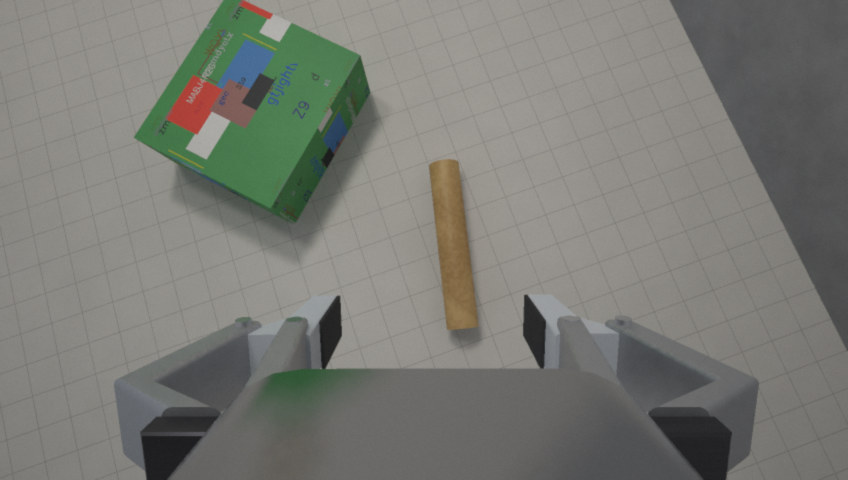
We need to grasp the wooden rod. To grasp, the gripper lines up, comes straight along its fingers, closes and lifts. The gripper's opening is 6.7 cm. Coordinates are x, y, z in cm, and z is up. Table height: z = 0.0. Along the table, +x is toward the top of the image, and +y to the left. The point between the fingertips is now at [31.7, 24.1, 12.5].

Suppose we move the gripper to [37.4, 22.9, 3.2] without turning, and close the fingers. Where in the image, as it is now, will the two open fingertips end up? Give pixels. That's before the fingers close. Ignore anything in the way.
[394, 220] and [508, 219]

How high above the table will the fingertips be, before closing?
3.2 cm

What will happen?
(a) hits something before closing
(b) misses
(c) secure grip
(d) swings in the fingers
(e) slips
b

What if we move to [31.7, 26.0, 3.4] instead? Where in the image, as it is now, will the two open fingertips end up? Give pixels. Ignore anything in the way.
[338, 316] and [456, 316]

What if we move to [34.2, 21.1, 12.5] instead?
[422, 249] and [601, 248]

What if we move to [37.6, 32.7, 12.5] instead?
[128, 164] and [296, 162]
